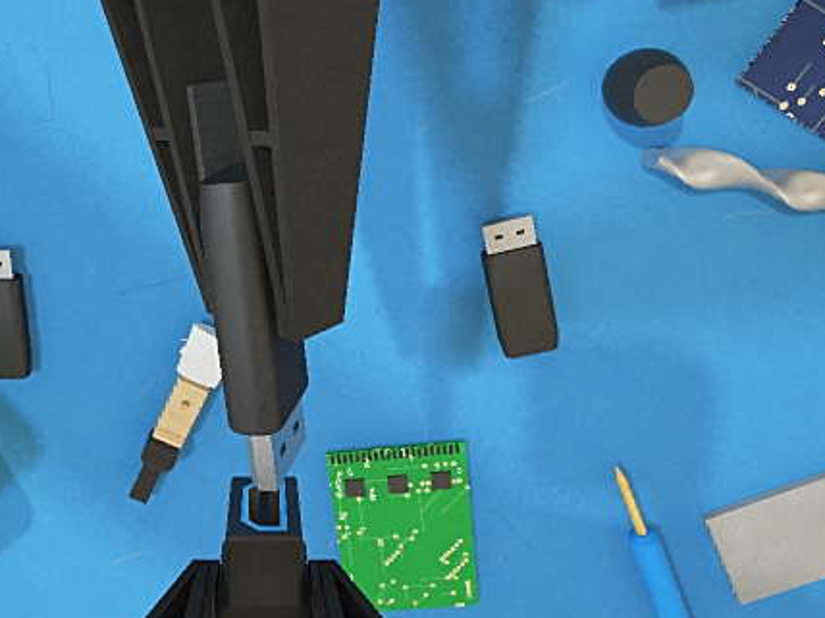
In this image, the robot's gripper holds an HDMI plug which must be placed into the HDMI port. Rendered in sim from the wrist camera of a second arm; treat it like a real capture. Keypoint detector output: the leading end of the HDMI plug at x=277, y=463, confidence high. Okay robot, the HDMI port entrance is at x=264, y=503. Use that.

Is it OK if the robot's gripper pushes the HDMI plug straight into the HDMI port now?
Not yet. Tilt the HDMI plug's tail end 7° right and 7° to the far side, pivoting on its leading end. Roll it 20° counterclockwise, as seen from its tail end. Move the HDMI plug 2.0 mm left and 4.8 mm to the far side. Then push it straight in.
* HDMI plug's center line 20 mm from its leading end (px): x=261, y=333
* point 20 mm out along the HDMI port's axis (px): x=264, y=375
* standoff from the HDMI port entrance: 8.4 mm
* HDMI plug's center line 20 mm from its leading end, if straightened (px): x=278, y=327
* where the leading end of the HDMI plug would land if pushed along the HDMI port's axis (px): x=277, y=519
